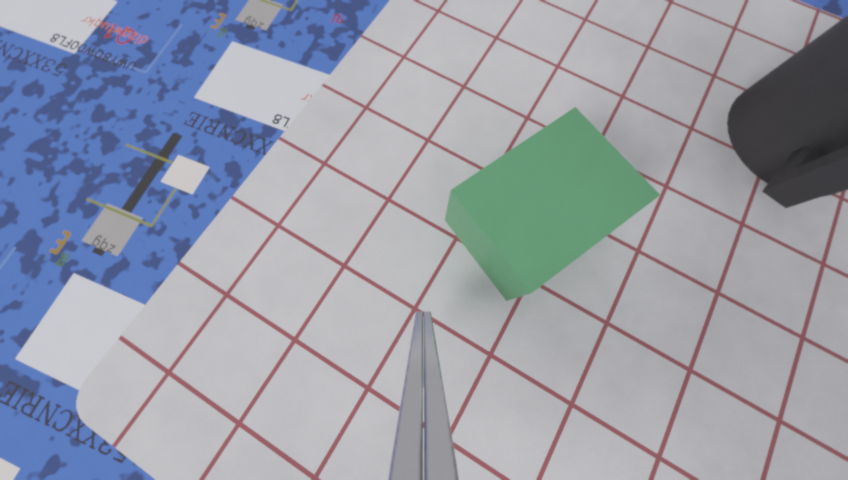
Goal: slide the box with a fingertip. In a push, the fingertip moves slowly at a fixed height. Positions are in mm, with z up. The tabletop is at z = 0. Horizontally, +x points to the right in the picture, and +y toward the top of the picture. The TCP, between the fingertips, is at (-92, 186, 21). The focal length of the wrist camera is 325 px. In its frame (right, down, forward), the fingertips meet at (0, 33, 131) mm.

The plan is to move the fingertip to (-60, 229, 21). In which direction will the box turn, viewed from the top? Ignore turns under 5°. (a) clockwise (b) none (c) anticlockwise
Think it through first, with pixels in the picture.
The push goes from (423, 322) to (497, 219).
In the picture, it goes mostly up.
The center of mass is at (539, 209).
The push's line passes left of the center of mass.
Pushing up, left of the center of mass, turns it clockwise.
Answer: a

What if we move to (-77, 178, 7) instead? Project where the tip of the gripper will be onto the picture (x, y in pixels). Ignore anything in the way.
(457, 339)

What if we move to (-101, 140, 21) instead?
(399, 449)

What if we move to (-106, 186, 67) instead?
(374, 319)

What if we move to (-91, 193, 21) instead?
(426, 304)

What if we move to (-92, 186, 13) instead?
(423, 322)
